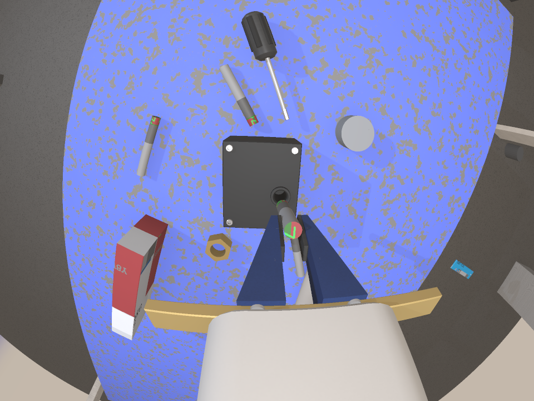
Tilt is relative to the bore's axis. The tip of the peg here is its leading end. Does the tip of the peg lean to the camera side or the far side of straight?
It leans to the far side, by 9°.
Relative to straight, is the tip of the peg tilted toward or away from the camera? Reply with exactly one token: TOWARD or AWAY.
AWAY
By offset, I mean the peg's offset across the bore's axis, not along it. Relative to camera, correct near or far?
Near
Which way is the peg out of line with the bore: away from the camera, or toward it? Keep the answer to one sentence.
It is out of line away from the camera.
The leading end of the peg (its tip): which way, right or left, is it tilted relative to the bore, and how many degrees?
Left, 2°
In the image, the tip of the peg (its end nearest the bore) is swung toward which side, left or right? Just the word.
left
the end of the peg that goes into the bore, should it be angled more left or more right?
right
